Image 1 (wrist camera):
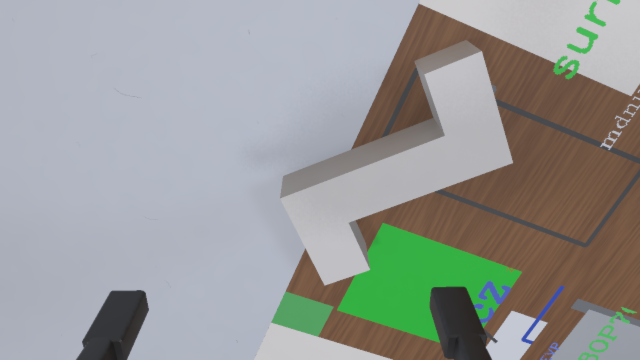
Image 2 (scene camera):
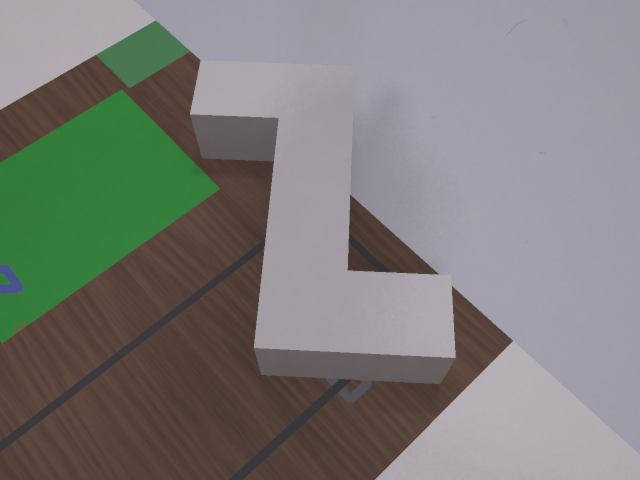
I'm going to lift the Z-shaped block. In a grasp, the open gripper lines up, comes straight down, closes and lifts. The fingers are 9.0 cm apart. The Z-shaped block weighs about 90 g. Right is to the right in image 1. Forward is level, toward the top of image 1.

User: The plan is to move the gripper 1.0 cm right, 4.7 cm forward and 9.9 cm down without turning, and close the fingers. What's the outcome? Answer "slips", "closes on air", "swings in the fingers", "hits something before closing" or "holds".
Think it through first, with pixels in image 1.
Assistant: Open fingertips: (219, 75) and (418, 73)
Their height above the table: 0.7 cm
Way in: a finger hits the Z-shaped block at (449, 92).
Answer: hits something before closing

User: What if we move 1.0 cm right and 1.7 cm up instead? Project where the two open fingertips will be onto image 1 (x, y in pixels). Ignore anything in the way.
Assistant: (163, 338) and (474, 335)

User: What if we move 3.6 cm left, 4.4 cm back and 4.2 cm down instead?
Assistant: (107, 320) and (316, 318)

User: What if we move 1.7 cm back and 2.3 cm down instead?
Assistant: (172, 296) and (413, 293)

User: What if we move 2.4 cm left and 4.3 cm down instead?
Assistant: (119, 230) and (347, 227)

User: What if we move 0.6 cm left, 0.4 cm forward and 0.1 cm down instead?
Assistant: (128, 287) and (411, 284)

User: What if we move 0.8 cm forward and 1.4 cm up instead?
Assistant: (129, 310) and (441, 307)
